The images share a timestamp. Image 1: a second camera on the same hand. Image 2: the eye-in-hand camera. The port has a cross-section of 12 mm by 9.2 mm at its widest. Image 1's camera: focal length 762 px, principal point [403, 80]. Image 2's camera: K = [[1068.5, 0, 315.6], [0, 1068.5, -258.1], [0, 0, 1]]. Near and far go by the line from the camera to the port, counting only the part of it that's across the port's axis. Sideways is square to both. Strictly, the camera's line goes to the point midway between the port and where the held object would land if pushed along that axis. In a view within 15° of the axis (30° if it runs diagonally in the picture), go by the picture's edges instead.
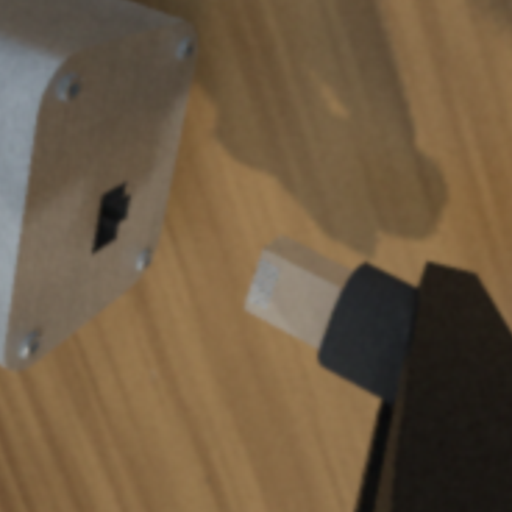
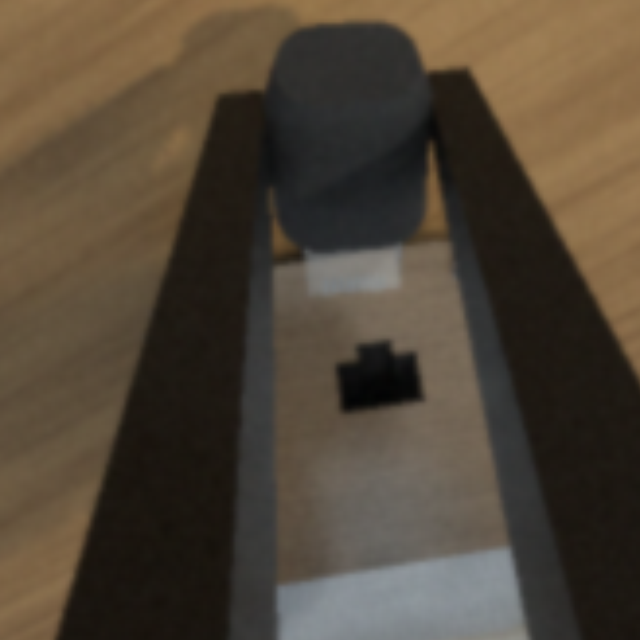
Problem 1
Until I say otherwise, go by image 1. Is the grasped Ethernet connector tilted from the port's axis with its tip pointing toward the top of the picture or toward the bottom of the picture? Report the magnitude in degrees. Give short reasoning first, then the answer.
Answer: Tip at [262, 270]
20 mm back along its center line: [368, 326]
If it were straight, that would be at [372, 316]
The difference has a component of 10.3 px toward the bottom of the picture
At about 6.52 px/mm, that's 10.3 / 6.52 = 1.6 mm
Its rear end leans asin(1.6 / 20) = 5° that way, so its tip points toward the top of the picture
Final answer: Up, 5 degrees
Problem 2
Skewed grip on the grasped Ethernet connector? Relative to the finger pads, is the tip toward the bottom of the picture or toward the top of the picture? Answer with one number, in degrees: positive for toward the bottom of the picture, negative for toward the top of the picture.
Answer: -3
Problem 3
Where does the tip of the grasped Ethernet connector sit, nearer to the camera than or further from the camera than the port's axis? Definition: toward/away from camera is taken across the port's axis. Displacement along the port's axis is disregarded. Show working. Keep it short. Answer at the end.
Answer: Image 1: tip at [262, 270], port at [109, 217]
Image 2: tip at [351, 267], port at [379, 382]
Let g be the gap along the axis, d the offset away from image 1's camera, and s the offset downward in image 1
s ≈ -1.7 mm
In image 1 it looks 25.8 mm out along the axis: 0.89 g + 0.45 d = 25.8
In image 2 it looks 12.9 mm out along the axis: 0.44 g + 0.77 d - 0.47 s = 12.9
Solving: g = 29.6 mm, d = -1.2 mm
Final answer: Nearer
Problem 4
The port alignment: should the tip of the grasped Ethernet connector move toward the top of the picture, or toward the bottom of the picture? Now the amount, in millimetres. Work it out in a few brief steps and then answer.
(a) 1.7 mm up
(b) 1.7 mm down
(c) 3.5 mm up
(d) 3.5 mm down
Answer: Tip at [262, 270], port at [109, 217]
Gap along the axis ≈ 29.4 mm
Pushed straight in, it lands at [111, 207]
Its miss has a component of 10.2 px toward the top of the picture
Scale that way ≈ 6.04 px/mm
Offset = 10.2 / 6.04 = 1.7 mm
Final answer: b
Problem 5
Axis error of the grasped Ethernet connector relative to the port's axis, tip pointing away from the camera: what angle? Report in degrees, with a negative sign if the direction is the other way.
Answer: 2
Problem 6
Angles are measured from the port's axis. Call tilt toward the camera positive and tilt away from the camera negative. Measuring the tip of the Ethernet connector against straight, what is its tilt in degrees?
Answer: -2°
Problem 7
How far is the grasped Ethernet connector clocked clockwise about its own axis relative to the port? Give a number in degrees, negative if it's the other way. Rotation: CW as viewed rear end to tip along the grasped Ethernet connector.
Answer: 3
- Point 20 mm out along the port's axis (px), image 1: [210, 260]
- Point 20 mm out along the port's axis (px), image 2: [371, 304]
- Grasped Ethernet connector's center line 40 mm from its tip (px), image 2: [347, 76]
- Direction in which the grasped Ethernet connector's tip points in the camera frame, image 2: [0.03, 0.80, 0.60]
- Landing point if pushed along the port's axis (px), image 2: [365, 384]
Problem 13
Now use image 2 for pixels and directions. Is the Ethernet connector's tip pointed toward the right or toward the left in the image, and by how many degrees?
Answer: Toward the left, 3°
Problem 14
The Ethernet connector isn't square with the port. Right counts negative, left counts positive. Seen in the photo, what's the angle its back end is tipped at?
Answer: -3°
